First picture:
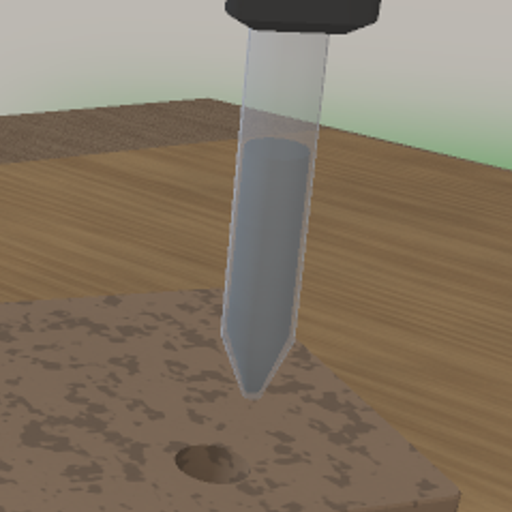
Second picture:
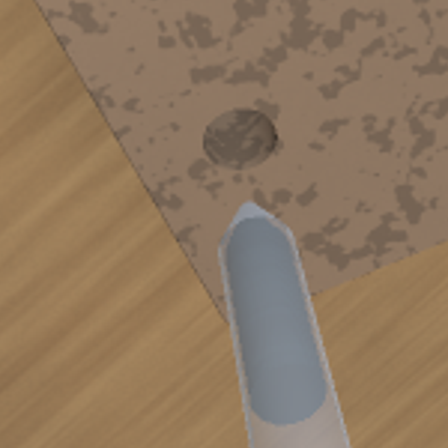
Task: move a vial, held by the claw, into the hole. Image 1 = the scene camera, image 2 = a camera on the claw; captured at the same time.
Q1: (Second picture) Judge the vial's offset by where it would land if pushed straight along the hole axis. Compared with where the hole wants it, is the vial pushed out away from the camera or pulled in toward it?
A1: Pushed out
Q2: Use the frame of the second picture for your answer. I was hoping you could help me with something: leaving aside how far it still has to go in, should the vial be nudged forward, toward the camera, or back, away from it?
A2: forward
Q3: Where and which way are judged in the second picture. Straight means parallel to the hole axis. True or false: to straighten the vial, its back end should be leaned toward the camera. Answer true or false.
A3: false
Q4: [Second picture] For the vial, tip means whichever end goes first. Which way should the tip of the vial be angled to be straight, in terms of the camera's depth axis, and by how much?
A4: Toward the camera, 4°
